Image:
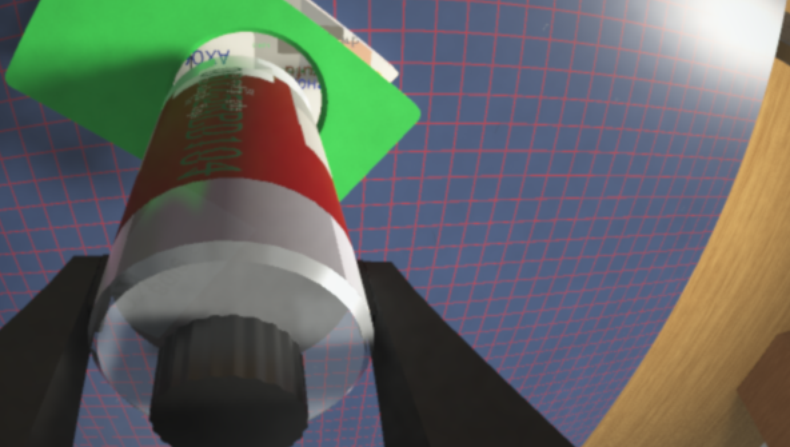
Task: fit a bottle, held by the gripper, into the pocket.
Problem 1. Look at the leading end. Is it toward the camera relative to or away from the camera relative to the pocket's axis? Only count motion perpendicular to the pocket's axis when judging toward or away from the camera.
Away

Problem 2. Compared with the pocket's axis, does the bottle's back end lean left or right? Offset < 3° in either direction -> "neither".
neither
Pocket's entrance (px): (246, 106)
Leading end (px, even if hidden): (236, 125)
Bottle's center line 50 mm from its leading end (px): (234, 206)
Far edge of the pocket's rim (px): (246, 171)
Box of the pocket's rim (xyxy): [171, 33, 322, 171]
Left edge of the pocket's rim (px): (170, 107)
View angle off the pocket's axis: 22°
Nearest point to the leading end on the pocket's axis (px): (246, 116)
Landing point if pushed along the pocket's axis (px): (236, 115)
